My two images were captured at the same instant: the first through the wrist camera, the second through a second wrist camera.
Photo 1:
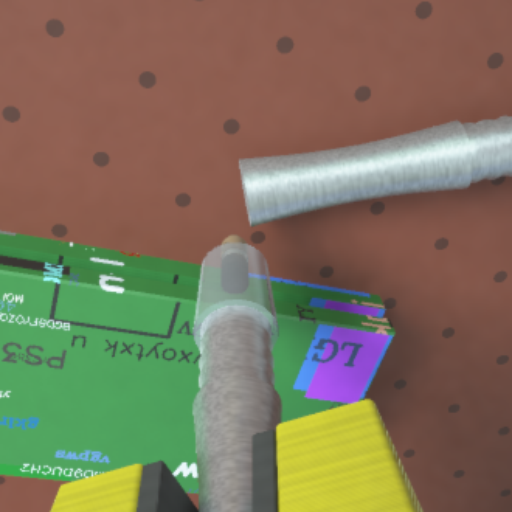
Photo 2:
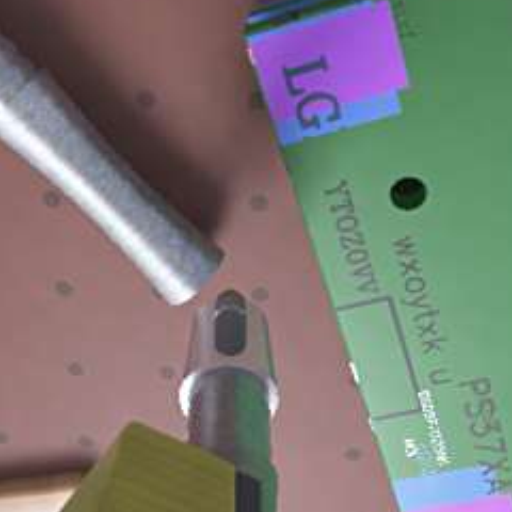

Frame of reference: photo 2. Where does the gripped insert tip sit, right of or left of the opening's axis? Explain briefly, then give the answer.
Leading end at (230, 297), opening at (408, 193)
Gap along the axis ≈ 0.3 mm
Pushed straight in, it lands at (230, 296)
Its miss has a component of 169.7 px left
Scale that way ≈ 8.36 px/mm
Offset = 169.7 / 8.36 = 20.3 mm
Answer: Left
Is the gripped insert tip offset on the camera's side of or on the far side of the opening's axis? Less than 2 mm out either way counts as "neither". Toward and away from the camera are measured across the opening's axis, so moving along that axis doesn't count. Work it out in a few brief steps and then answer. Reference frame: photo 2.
Photo 2: leading end at (230, 297), opening at (408, 193)
Photo 1: leading end at (234, 241), opening at (239, 374)
Let g be the gap along the axis, d the offset away from photo 2's camera, and s the offset to the right in photo 2
s ≈ -20.3 mm
In photo 2 it looks 9.7 mm out along the axis: 0.42 g + 0.89 d + 0.19 s = 9.7
In photo 1 it looks -18.7 mm out along the axis: 0.66 g - 0.51 d + 0.55 s = -18.7
Solving: g = 0.3 mm, d = 15.1 mm
Answer: Far side
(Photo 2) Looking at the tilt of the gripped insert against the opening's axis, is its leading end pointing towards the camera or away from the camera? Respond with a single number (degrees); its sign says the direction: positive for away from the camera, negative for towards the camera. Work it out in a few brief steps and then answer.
Leading end at (230, 297)
20 mm back along its center line: (228, 400)
If it were straight, that would be at (210, 392)
The difference has a component of 7.1 px away from the camera
At about 7.45 px/mm, that's 7.1 / 7.45 = 1.0 mm
Its rear end leans asin(1.0 / 20) = 3° that way, so its leading end points towards the camera
Answer: -3
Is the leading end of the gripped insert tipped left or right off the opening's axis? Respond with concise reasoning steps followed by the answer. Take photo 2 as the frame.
Leading end at (230, 297)
20 mm back along its center line: (228, 400)
If it were straight, that would be at (210, 392)
The difference has a component of 18.2 px right
At about 9.26 px/mm, that's 18.2 / 9.26 = 2.0 mm
Its rear end leans asin(2.0 / 20) = 6° that way, so its leading end points left
Answer: Left
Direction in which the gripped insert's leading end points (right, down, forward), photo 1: [-0.02, -0.63, 0.78]
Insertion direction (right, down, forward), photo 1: [-0.12, -0.58, 0.81]
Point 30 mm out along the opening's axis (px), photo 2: (424, 336)
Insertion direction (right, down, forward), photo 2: [0.11, -0.53, 0.84]
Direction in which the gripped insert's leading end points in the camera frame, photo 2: [0.01, -0.57, 0.82]
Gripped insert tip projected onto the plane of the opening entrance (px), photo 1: (233, 240)
